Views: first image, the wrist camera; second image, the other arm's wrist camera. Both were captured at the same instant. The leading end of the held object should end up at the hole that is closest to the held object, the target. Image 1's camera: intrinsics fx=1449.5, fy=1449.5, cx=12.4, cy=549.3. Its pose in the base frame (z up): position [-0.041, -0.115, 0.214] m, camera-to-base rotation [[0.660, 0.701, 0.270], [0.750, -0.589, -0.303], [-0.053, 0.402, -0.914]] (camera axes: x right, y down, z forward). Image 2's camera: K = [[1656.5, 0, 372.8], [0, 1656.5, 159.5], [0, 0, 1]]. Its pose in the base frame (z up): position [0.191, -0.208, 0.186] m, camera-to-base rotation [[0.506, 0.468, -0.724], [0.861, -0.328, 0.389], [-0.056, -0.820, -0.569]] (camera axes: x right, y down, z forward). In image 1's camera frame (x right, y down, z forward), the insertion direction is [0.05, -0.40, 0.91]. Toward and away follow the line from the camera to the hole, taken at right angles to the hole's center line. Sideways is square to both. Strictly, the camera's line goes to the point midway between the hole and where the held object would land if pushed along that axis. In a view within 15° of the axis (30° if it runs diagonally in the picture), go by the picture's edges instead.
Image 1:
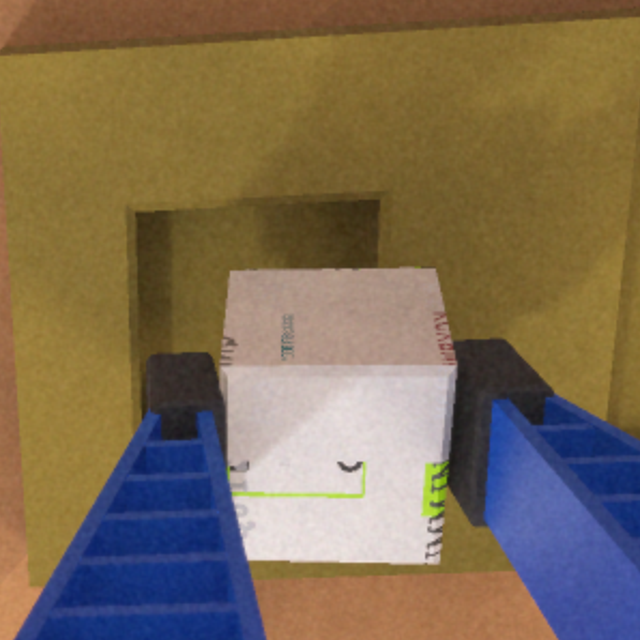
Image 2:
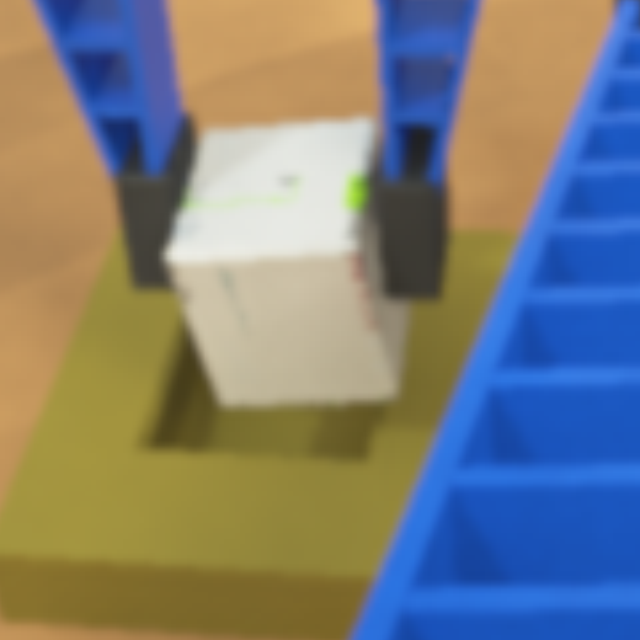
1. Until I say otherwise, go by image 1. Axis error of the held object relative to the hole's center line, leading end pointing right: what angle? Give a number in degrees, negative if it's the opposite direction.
+9.4

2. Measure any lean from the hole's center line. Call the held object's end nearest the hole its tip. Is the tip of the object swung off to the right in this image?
Yes.

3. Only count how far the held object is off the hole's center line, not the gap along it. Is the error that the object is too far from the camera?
Yes

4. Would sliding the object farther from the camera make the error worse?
Yes

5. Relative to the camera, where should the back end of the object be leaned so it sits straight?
Toward the camera

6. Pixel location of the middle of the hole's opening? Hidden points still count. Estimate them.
(257, 326)

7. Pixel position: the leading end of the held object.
(327, 358)

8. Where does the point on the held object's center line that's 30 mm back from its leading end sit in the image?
(332, 463)

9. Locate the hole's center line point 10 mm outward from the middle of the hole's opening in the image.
(265, 346)

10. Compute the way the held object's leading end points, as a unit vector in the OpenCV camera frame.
[0.16, -0.52, 0.84]

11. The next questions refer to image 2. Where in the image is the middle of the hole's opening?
(275, 372)

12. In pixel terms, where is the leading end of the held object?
(322, 338)

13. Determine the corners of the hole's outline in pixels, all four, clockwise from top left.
(193, 300), (393, 308), (367, 454), (145, 443)

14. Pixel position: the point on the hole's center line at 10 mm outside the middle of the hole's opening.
(269, 323)

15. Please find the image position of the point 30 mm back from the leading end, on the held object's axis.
(276, 193)

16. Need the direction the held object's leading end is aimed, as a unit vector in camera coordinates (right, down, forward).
[0.19, 0.73, 0.65]

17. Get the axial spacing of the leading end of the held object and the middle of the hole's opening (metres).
0.0093 m

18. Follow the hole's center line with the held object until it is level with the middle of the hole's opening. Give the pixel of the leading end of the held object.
(326, 385)

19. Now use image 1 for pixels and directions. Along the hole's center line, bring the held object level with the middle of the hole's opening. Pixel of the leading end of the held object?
(318, 339)
